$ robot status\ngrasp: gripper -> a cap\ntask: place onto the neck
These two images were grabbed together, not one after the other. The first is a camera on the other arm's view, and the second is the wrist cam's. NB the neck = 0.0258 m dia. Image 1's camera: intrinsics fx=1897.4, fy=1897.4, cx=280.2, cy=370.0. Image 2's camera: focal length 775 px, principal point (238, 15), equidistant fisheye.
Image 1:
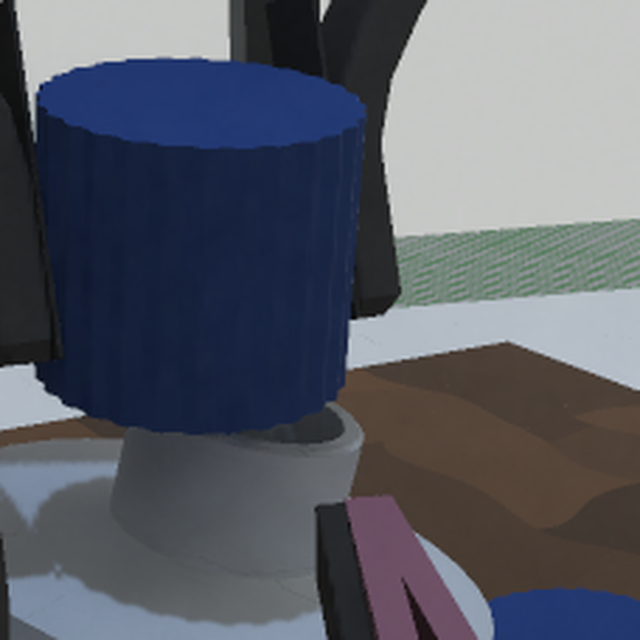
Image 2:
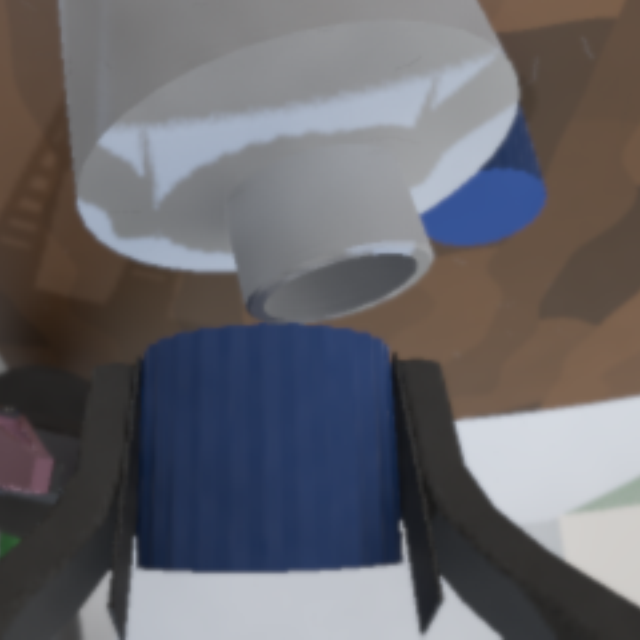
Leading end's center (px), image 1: (190, 367)
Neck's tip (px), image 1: (251, 405)
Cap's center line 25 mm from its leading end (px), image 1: (200, 136)
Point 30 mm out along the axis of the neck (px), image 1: (317, 144)
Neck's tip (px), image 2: (341, 289)
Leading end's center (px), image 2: (266, 358)
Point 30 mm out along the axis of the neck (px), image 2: (406, 505)
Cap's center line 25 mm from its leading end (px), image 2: (269, 542)
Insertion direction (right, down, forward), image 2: [-0.21, -0.74, 0.64]
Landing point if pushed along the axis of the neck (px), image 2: (256, 319)
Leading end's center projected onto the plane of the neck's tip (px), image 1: (178, 418)
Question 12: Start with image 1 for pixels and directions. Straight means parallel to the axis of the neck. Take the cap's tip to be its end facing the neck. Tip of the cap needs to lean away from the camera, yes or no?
No
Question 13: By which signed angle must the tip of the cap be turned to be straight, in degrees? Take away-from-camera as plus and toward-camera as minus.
-7°
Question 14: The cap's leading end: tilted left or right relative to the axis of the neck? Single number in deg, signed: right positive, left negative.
10
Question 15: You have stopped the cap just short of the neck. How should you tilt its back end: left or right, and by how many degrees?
Right, 10°
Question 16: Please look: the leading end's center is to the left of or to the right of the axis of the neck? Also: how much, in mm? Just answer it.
Left, 7.4 mm
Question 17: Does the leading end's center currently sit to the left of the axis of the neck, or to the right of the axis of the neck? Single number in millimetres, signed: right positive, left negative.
-7.4
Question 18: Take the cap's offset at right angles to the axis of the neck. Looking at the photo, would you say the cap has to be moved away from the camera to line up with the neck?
Yes
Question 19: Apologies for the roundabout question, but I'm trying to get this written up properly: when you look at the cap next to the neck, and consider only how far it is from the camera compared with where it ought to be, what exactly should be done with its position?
Move it farther from the camera
